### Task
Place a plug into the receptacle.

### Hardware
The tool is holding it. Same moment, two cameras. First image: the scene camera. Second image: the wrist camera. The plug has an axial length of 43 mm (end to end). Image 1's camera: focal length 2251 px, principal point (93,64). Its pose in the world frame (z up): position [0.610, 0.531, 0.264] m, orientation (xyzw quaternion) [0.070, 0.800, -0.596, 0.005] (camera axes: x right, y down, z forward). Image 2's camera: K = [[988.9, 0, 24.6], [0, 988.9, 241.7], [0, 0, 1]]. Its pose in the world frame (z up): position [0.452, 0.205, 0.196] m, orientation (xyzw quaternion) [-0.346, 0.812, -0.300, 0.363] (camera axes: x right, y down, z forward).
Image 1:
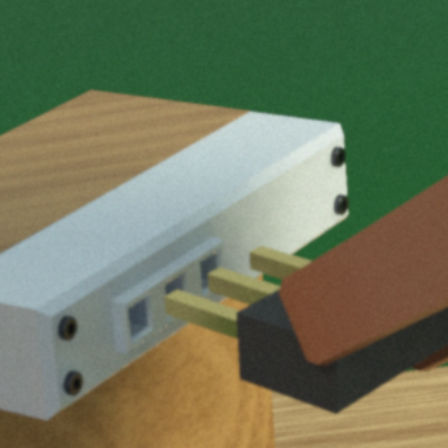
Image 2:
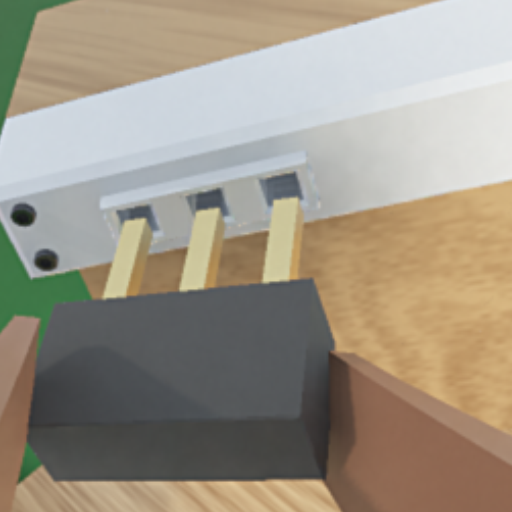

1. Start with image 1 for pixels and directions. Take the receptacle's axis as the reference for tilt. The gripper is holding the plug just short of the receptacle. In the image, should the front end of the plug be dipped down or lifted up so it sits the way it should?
down
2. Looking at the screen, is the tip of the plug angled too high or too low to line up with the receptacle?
Too high
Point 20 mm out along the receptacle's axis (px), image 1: (267,312)
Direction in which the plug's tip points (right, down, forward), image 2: [0.26, -0.70, 0.67]
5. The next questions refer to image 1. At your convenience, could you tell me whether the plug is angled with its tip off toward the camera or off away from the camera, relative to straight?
Away
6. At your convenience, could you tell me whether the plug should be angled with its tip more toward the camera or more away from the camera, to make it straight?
Toward
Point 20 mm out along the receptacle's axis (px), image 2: (205,292)
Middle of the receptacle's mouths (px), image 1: (177,295)
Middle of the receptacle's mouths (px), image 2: (207,208)
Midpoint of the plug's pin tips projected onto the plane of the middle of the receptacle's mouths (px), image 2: (211,188)
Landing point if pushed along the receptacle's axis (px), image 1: (180,272)
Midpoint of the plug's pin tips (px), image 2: (211,218)
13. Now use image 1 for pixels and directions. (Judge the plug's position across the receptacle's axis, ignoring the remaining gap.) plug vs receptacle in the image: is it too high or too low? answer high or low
high
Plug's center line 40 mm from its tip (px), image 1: (387,335)
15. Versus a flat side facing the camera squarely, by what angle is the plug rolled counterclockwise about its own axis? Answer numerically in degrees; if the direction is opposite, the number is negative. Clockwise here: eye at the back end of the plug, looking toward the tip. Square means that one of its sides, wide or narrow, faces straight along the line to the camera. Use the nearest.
32.0
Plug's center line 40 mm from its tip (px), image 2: (168,432)
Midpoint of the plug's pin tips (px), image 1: (214,279)
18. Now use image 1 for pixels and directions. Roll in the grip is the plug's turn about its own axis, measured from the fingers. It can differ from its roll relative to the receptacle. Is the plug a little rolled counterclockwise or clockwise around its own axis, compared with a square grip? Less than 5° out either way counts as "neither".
Counterclockwise
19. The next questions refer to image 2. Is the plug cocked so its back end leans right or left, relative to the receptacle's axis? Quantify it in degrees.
Left, 7.0°
